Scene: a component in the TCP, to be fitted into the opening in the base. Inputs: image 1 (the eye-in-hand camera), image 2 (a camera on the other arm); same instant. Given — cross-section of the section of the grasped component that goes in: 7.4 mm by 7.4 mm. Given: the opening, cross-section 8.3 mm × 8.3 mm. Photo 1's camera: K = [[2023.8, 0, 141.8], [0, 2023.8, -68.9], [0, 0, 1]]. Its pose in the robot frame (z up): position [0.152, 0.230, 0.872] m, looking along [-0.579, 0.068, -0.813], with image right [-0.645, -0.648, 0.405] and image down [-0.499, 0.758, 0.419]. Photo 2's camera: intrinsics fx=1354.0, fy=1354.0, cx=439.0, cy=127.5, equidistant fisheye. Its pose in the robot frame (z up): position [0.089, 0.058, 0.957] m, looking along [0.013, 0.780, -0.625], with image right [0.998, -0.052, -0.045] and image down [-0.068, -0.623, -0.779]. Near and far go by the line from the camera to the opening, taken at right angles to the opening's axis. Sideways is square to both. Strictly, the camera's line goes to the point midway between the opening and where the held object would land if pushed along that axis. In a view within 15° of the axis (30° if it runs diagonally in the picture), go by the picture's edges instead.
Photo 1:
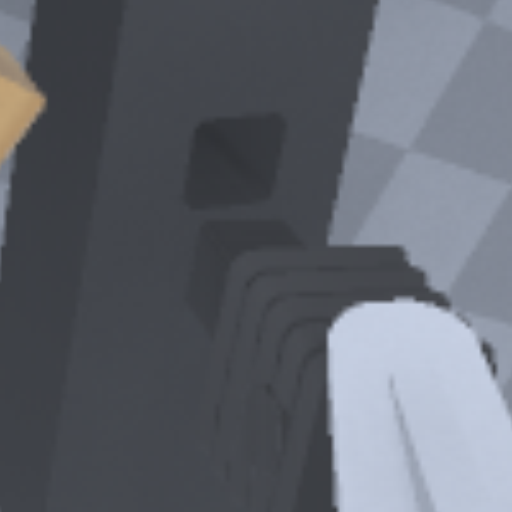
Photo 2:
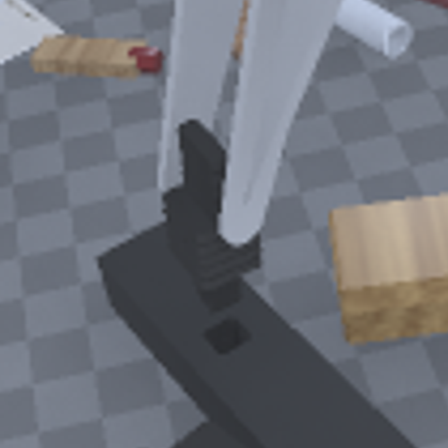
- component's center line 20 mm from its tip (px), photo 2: [211, 226]
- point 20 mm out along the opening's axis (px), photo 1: [357, 304]
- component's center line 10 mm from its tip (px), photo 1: [287, 330]
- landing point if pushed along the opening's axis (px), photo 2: [224, 317]
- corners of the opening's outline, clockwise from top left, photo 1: [195, 120], [289, 112], [271, 201], [179, 211]

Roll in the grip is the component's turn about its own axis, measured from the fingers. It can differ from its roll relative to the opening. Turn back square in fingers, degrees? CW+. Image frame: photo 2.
-10°

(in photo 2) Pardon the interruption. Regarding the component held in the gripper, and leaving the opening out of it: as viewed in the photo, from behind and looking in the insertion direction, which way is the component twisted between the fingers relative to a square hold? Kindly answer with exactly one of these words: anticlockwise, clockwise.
clockwise

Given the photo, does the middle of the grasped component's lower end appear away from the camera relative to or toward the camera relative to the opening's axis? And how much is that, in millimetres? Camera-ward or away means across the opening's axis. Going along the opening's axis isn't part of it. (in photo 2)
away, 5.4 mm

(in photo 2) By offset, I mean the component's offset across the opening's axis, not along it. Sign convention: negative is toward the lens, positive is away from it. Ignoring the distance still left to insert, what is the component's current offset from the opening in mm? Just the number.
5.4
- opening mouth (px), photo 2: [227, 335]

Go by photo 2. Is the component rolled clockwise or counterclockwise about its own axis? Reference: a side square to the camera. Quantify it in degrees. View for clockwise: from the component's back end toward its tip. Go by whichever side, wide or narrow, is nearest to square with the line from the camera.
Hard to tell from this view: probably between 14 degrees counterclockwise and 53 degrees counterclockwise. A closer look or another angle would help.
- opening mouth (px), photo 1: [234, 161]
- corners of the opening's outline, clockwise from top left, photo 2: [200, 333], [233, 315], [254, 337], [221, 356]
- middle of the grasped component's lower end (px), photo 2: [219, 297]
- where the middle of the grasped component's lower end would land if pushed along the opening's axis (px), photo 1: [199, 216]
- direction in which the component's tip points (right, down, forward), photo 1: [-0.35, -0.38, 0.86]
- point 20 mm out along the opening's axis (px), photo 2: [212, 267]
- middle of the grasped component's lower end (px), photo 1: [234, 259]
